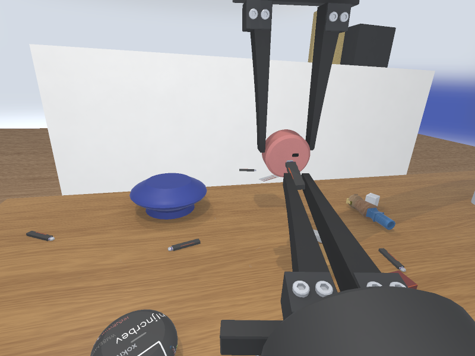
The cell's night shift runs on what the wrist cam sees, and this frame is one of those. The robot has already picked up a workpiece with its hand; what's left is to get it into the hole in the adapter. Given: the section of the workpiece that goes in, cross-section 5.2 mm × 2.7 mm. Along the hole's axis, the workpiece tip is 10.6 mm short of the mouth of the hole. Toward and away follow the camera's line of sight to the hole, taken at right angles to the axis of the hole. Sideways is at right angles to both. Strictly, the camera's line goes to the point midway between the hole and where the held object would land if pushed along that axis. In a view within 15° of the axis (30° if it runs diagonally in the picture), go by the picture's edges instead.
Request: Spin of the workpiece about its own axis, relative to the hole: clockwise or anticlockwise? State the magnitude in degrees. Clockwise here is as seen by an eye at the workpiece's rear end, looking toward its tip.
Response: Unclear from this view: probably between 18° clockwise and 26° anticlockwise. I'd look again from closer, or from another side.
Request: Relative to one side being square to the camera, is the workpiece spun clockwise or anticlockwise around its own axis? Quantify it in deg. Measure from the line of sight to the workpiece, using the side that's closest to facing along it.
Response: Can't tell exactly from this view: probably between 52° clockwise and 9° clockwise. A closer look or another angle would help.
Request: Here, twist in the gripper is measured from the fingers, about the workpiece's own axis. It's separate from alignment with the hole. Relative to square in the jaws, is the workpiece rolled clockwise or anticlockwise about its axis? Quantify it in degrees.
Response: Can't tell exactly from this view: somewhere between 10° clockwise and 33° anticlockwise. A closer look or another angle would help.
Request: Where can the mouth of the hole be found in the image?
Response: (295, 155)
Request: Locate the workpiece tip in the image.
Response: (289, 161)
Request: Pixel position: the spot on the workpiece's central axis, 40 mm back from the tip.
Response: (299, 187)
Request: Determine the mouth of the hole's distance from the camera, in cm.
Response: 21.8 cm
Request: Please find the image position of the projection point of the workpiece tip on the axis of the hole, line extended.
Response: (299, 160)
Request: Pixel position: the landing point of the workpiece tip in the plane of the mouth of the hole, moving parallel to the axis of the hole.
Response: (285, 155)
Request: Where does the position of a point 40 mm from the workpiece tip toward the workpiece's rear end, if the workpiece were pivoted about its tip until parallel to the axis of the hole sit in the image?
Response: (308, 186)
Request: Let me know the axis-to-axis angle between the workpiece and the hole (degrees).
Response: 9°
